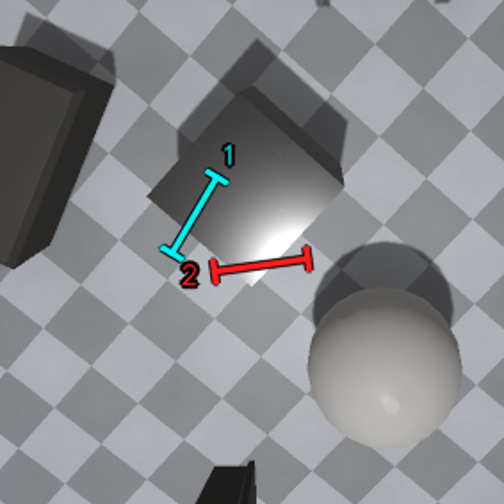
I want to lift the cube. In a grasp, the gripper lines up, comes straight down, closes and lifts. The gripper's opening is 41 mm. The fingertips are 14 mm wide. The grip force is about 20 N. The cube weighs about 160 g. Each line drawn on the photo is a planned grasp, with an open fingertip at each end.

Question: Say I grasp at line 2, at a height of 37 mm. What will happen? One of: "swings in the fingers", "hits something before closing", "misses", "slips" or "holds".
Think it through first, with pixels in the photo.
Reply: Open fingertips: (214, 271) and (307, 258)
Way in: clear.
The fingers overlap it by 18 mm from their tips.
They meet a corner or a slope.
That's too steep for friction to hold.
Answer: slips
